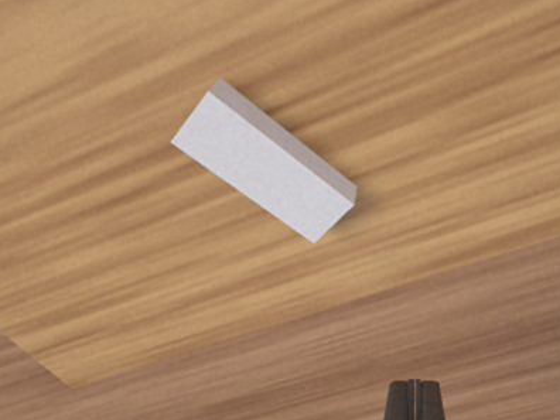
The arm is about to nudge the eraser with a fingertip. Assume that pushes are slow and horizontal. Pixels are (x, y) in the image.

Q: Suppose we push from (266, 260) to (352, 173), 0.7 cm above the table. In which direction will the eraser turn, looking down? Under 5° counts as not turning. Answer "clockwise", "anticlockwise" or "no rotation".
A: anticlockwise
